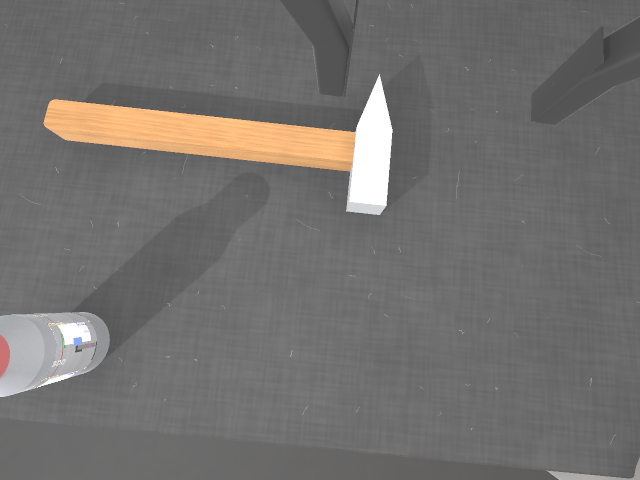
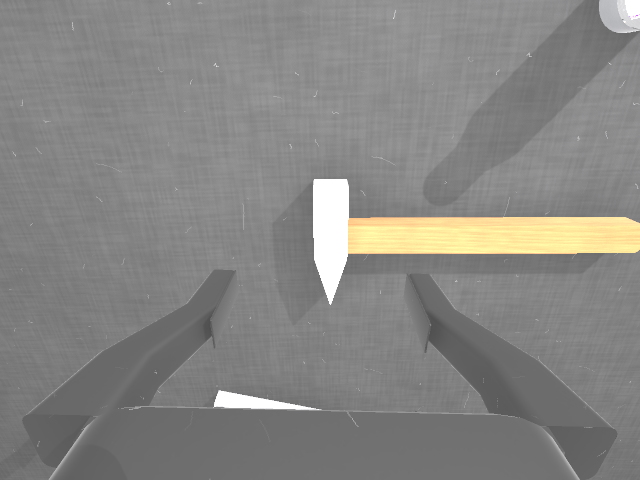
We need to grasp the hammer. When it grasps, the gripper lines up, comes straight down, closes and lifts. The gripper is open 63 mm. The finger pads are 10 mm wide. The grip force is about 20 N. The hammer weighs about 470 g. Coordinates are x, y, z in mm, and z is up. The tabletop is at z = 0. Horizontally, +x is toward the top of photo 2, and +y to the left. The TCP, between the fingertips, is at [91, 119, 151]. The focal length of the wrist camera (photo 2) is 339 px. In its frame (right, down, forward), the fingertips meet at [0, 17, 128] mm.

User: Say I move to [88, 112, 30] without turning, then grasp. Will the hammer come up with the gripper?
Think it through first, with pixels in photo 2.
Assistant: Open fingertips: [288, 196] and [377, 198]
Their height above the table: 30 mm
Way in: clear.
Between the pads: nothing. They close 4 mm short of it.
Answer: No

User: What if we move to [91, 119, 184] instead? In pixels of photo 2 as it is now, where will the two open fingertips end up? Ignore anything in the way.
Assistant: [211, 340] and [429, 345]

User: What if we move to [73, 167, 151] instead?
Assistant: [123, 321] and [280, 324]

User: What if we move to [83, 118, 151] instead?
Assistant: [243, 301] and [406, 305]

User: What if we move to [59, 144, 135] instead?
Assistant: [200, 322] and [336, 325]
